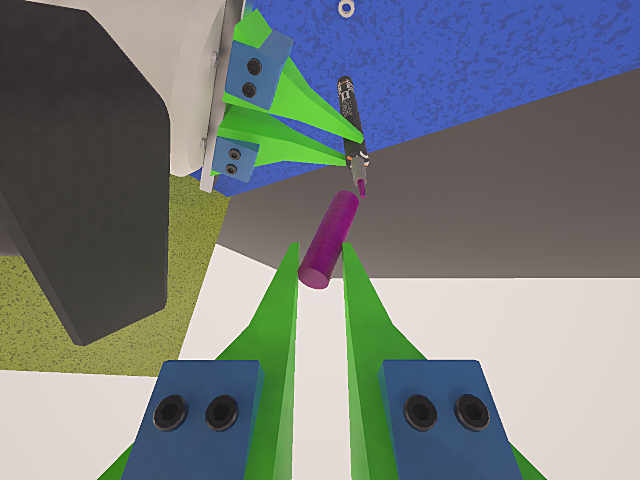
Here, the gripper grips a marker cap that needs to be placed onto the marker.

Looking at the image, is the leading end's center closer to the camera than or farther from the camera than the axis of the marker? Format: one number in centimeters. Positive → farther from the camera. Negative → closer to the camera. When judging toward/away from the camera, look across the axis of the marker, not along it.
-0.28

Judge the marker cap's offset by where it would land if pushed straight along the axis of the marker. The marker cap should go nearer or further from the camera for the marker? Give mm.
Further, 2.8 mm.

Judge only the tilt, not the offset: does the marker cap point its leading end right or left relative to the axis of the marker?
right
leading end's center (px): [346, 201]
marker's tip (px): [363, 196]
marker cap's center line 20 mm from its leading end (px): [330, 237]
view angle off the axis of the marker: 39.3°
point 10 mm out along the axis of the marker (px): [365, 213]
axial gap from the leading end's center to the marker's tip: 0.45 cm
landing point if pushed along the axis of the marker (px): [345, 193]
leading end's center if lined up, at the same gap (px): [364, 204]
